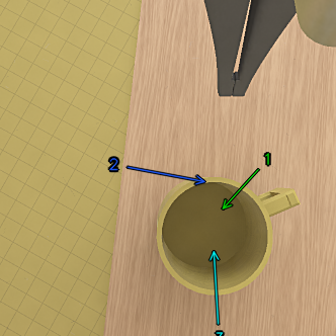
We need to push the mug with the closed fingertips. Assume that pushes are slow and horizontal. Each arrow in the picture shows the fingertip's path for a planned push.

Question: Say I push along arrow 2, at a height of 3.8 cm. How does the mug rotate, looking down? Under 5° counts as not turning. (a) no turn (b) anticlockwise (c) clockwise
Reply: c

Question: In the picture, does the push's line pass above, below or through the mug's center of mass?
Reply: Above it

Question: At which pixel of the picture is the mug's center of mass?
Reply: (213, 224)

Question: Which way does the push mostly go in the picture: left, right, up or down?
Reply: right

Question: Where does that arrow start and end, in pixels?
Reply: From (127, 167) to (204, 181)
